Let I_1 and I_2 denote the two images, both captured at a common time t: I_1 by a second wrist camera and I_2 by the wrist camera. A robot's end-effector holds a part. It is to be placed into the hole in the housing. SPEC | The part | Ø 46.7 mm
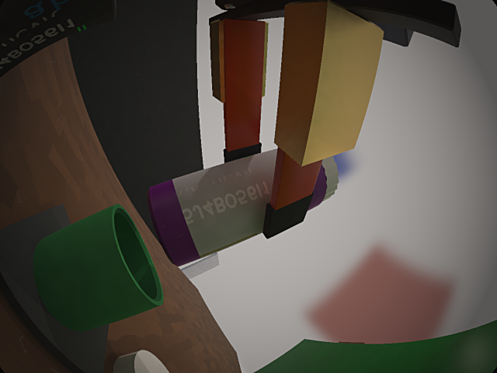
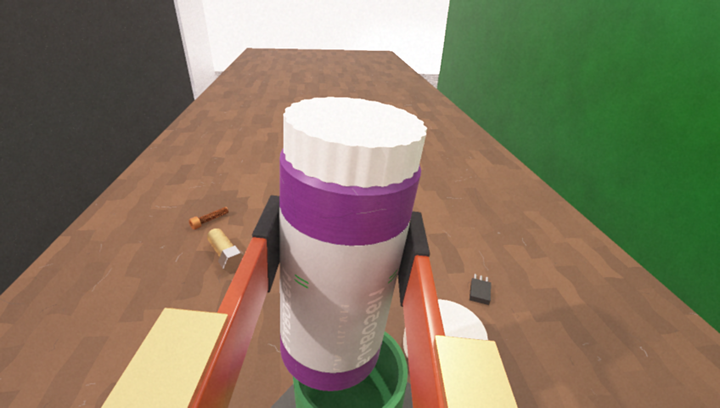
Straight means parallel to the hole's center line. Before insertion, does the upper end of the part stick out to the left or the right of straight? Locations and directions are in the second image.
right

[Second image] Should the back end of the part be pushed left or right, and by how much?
Left, 5°

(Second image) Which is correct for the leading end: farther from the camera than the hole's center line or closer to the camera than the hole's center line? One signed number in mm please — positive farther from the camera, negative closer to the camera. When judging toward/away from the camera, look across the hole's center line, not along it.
-0.5
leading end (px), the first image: [161, 227]
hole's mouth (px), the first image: [138, 254]
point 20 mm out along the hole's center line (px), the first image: [171, 240]
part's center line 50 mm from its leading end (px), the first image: [241, 199]
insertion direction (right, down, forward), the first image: [-0.84, 0.36, -0.40]
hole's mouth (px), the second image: [350, 366]
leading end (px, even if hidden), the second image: [330, 345]
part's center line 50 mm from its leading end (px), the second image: [339, 266]
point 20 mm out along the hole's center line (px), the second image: [351, 340]
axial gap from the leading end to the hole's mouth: 17.1 mm
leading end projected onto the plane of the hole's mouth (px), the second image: [330, 367]
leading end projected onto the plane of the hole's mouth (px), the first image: [134, 239]

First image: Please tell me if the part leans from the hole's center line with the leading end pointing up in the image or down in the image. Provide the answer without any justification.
up

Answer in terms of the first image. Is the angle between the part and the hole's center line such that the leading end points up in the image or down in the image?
up

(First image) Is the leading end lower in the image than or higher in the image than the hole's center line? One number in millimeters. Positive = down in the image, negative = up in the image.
-8.5

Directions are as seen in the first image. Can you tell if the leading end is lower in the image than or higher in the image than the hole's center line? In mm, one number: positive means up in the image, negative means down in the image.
8.5
